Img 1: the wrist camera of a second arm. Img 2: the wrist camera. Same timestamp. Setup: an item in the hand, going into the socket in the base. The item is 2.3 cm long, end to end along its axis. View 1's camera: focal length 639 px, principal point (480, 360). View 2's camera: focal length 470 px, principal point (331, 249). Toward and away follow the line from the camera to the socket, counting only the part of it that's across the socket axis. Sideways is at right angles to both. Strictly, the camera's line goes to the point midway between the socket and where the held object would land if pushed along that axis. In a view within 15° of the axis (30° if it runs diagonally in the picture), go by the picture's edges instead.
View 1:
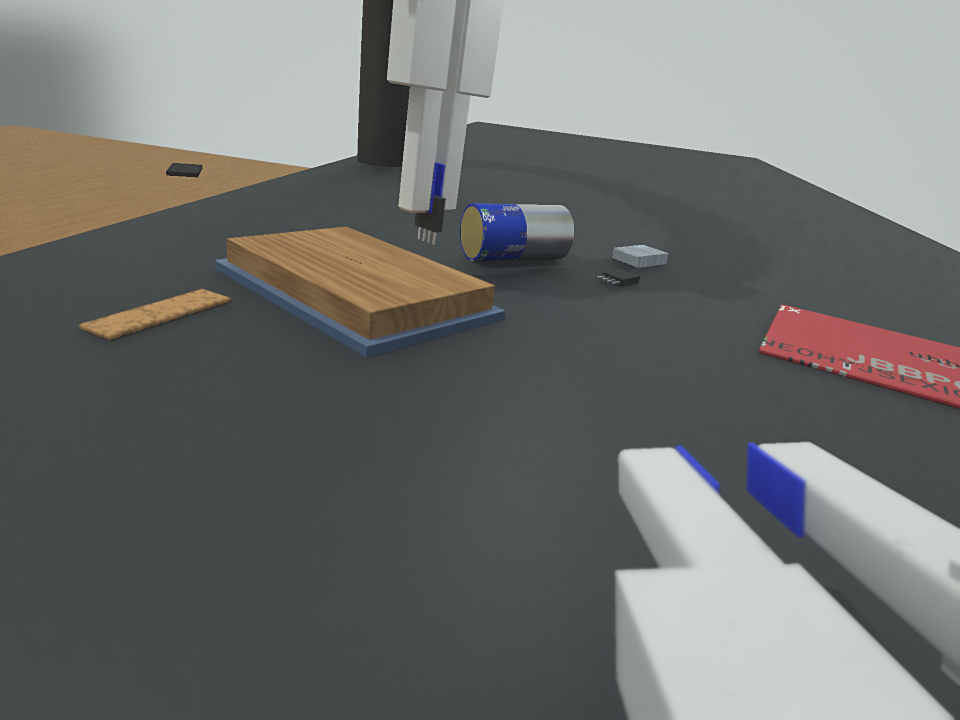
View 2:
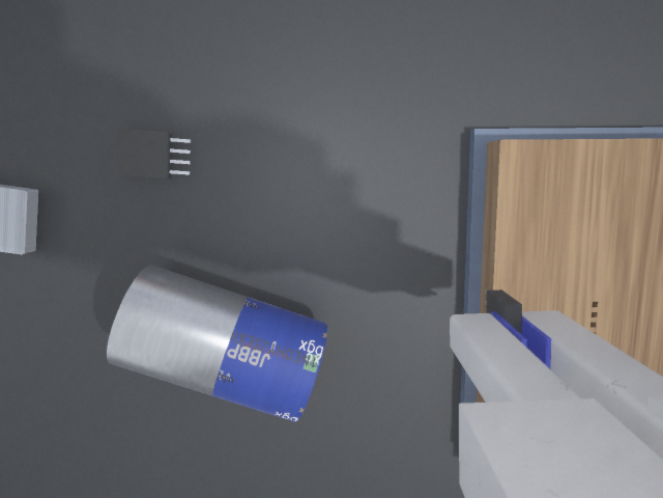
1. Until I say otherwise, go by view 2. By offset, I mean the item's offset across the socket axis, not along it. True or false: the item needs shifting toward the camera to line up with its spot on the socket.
False
